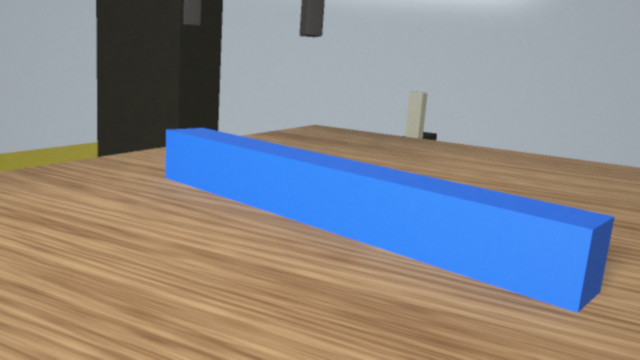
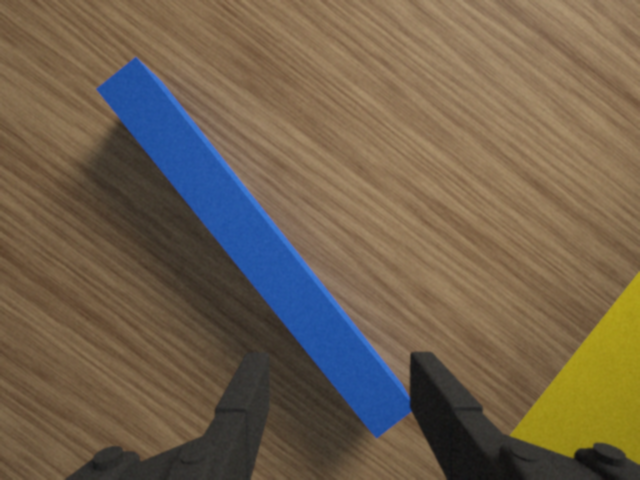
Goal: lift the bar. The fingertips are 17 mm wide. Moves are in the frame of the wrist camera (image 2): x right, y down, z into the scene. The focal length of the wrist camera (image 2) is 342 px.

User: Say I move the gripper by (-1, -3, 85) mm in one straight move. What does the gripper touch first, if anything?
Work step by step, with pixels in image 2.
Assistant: Path of the gripper's tip: (339, 380) to (329, 315)
Height above the table: 81 mm to -4 mm
After 55 mm, a finger hits the bar at (283, 313).
Answer: The bar
